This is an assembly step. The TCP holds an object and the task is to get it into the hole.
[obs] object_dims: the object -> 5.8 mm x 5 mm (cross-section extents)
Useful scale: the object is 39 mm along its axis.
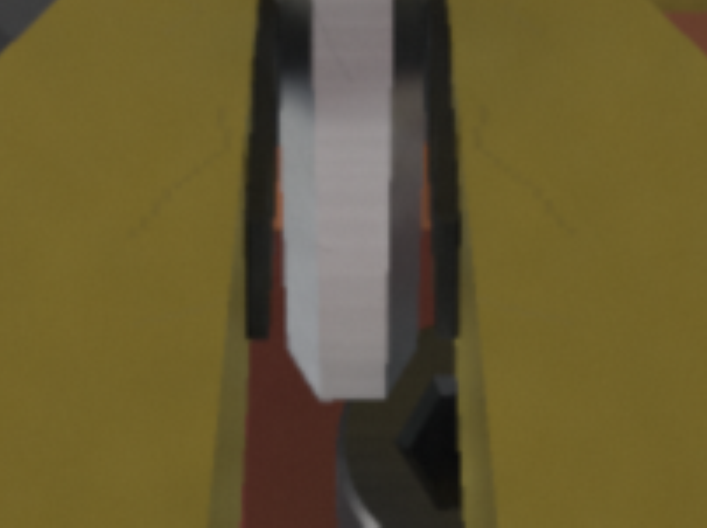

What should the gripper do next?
Shift the object 6 mm to the right. Then guide it straight in.

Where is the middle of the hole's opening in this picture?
[476, 441]

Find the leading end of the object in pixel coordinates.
[352, 351]

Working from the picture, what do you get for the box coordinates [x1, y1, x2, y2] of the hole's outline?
[412, 387, 539, 497]

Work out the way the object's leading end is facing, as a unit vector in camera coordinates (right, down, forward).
[-0.02, 0.66, 0.75]

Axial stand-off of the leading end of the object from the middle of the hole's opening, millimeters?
8 mm

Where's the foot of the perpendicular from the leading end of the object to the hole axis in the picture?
[482, 357]

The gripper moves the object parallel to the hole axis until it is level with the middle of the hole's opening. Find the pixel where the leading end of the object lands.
[352, 436]
